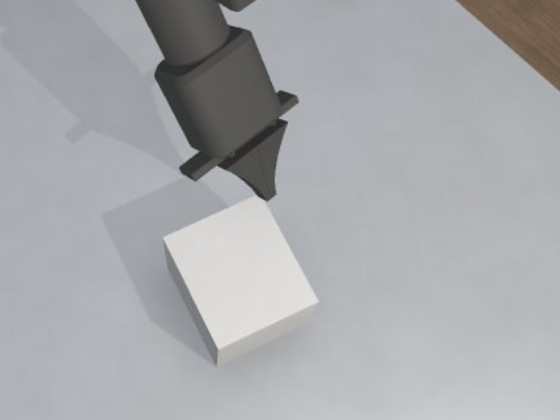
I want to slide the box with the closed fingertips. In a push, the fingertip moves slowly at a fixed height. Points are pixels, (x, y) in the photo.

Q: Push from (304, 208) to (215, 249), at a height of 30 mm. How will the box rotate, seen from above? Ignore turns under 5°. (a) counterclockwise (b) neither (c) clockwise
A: a
